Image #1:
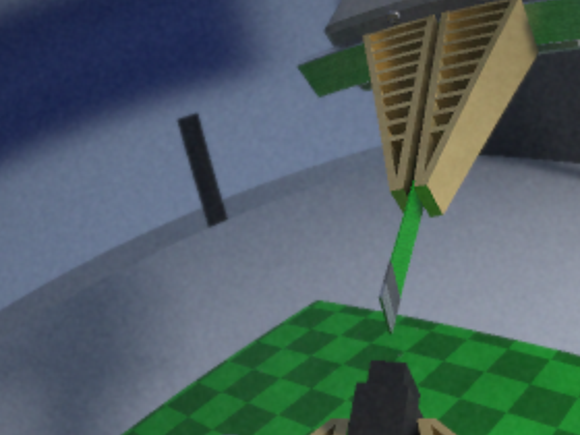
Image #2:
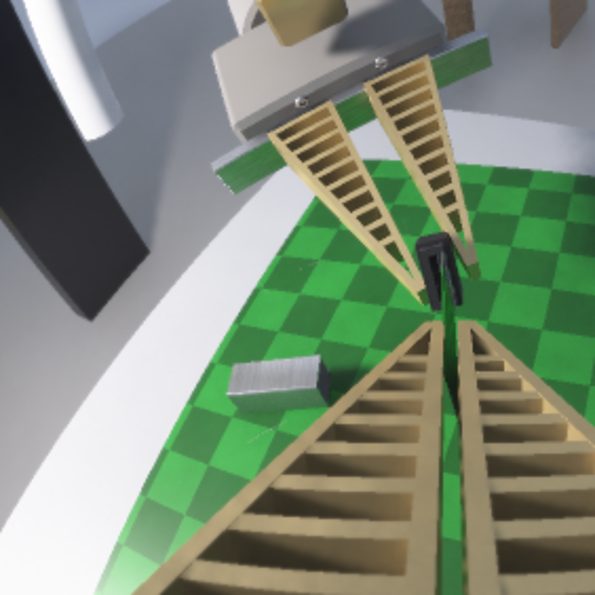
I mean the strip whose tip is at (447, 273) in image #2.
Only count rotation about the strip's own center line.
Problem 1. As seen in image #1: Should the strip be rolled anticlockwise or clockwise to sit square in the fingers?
anticlockwise
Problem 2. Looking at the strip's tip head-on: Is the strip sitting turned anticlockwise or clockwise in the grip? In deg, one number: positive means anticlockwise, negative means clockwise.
-13
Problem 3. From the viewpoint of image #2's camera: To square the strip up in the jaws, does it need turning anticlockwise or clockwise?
clockwise
